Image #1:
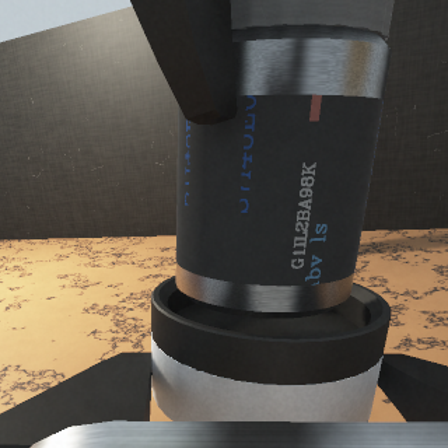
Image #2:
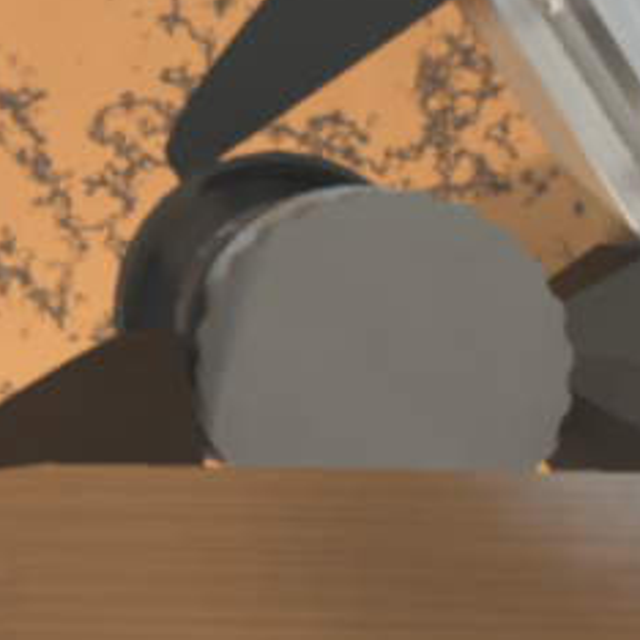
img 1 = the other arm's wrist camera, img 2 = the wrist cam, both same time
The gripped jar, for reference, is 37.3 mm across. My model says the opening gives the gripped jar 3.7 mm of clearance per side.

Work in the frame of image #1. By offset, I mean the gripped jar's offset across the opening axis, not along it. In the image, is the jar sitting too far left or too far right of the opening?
Left
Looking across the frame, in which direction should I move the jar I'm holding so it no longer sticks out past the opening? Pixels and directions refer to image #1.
To the right.
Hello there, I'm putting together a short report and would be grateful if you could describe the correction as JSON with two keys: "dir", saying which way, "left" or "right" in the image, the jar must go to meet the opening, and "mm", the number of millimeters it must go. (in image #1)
{"dir": "right", "mm": 1.4}
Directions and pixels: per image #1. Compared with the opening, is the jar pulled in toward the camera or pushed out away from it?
Pulled in
